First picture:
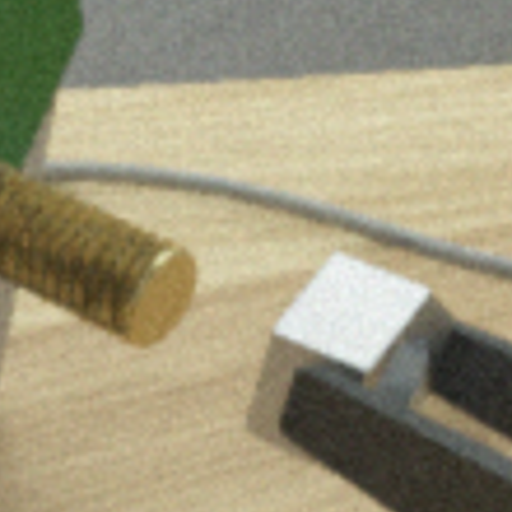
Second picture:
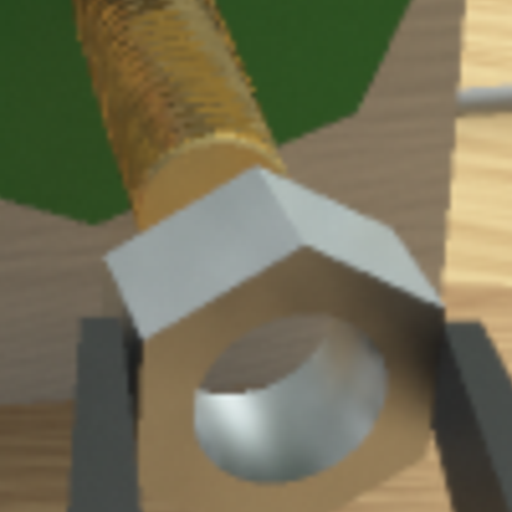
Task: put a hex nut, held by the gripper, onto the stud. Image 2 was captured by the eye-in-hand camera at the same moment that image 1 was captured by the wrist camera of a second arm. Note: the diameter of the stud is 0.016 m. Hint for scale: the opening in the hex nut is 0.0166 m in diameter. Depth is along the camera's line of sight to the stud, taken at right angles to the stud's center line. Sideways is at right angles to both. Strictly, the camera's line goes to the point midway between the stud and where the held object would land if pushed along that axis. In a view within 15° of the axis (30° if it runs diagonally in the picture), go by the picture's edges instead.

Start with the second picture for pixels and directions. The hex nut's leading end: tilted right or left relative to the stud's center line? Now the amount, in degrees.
left, 6°
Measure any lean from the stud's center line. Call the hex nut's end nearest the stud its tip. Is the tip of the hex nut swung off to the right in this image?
No.
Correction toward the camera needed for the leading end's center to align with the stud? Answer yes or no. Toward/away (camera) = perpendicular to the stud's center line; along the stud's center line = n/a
no
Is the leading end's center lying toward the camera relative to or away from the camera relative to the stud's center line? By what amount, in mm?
toward, 3.4 mm
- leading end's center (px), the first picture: [303, 353]
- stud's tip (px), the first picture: [165, 300]
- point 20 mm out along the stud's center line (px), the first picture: [282, 358]
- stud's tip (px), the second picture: [215, 209]
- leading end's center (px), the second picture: [244, 314]
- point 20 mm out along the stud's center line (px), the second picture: [254, 320]
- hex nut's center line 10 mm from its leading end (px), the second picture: [278, 377]
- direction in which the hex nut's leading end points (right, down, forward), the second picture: [-0.16, -0.54, 0.83]
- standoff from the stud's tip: 23.6 mm
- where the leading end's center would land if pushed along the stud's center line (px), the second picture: [199, 183]
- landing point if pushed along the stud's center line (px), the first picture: [163, 284]
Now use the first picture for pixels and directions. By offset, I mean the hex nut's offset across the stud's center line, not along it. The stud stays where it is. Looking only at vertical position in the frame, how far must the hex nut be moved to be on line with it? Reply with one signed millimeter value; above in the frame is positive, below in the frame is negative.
-1.9 mm
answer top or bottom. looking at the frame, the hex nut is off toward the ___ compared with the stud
top
